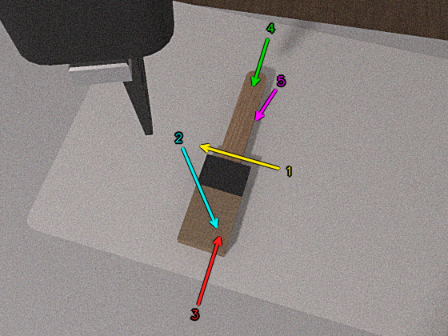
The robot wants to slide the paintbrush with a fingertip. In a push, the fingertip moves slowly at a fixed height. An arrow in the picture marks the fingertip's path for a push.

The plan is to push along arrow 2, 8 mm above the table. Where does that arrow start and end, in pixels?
From (182, 148) to (216, 226)

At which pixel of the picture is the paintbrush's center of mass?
(227, 165)

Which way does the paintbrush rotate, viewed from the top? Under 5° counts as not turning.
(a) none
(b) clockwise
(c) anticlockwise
c
